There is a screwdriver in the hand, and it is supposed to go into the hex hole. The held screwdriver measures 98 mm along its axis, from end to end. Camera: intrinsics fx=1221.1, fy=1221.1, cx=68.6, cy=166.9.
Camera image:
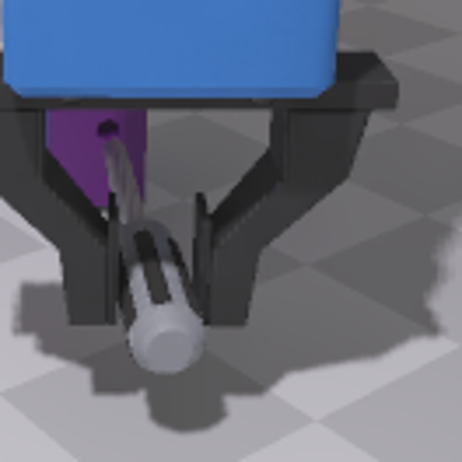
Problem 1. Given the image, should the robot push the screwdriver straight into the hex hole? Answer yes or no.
Yes. It's lined up and straight, so slide it straight in.

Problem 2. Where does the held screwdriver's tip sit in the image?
(113, 148)

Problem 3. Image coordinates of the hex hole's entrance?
(108, 130)

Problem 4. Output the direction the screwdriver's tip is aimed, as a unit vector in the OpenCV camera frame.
[-0.08, -0.41, 0.91]

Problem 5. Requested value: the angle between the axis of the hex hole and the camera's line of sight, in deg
24

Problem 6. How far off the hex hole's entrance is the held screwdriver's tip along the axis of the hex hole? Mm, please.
12.5 mm

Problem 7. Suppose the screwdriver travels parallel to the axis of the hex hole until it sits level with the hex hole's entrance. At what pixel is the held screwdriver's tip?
(108, 130)

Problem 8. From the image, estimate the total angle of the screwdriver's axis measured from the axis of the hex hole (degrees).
0
